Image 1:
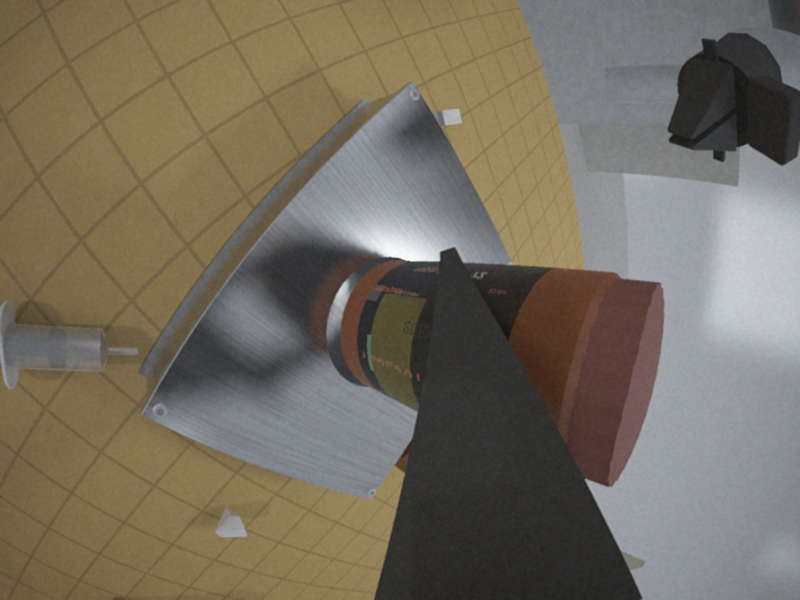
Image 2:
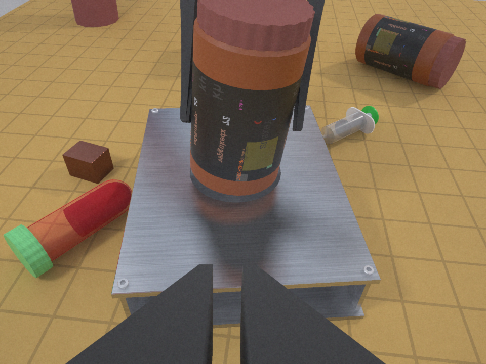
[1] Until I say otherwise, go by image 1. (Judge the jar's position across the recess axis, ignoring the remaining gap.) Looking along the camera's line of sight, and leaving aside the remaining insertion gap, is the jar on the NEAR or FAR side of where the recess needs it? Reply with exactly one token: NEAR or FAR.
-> FAR
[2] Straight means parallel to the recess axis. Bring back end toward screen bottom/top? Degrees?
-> Toward screen bottom, 4°
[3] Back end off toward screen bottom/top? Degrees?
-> Toward screen top, 4°
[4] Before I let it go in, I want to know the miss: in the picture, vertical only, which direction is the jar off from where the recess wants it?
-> Up
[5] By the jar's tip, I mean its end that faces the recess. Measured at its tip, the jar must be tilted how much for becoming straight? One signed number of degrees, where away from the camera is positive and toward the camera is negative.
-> -4°
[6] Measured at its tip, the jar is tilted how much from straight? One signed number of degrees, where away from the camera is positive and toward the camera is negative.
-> +4°
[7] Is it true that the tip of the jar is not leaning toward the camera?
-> Yes
